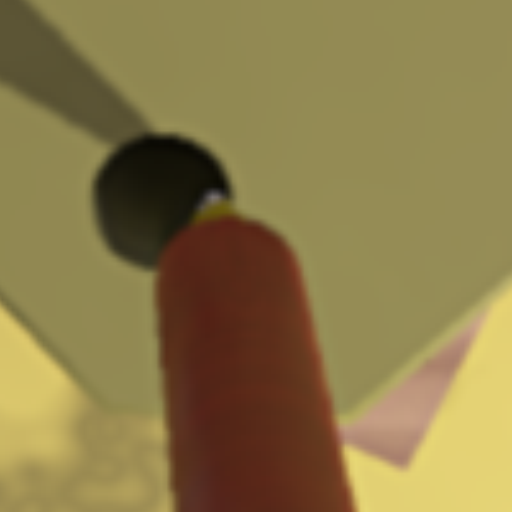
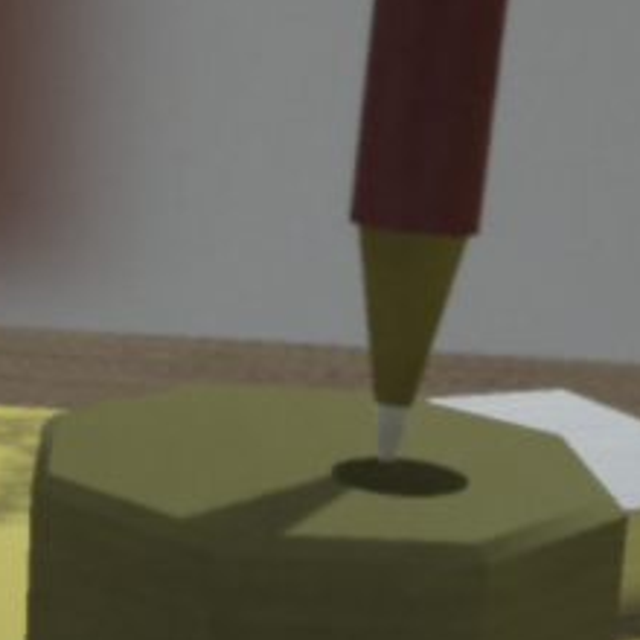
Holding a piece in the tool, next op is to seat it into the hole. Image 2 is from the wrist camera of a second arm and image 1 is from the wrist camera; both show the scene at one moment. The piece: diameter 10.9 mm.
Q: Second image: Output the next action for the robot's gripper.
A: Tilt the piece's back end 2.2° to the left and 3.4° nearer to the camera, pivoting on its leading end. Shift the piece 1.1 mm to the right and 4.1 mm nearer to the camera. Then guide it straight in.
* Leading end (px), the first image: (215, 200)
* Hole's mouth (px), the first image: (161, 202)
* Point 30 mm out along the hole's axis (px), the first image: (153, 320)
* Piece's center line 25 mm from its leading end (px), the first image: (232, 311)
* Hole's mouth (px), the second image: (398, 476)
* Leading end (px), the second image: (386, 460)
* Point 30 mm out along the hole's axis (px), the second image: (427, 112)
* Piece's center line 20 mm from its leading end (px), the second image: (413, 225)
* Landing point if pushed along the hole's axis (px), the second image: (386, 462)
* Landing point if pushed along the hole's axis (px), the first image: (215, 199)
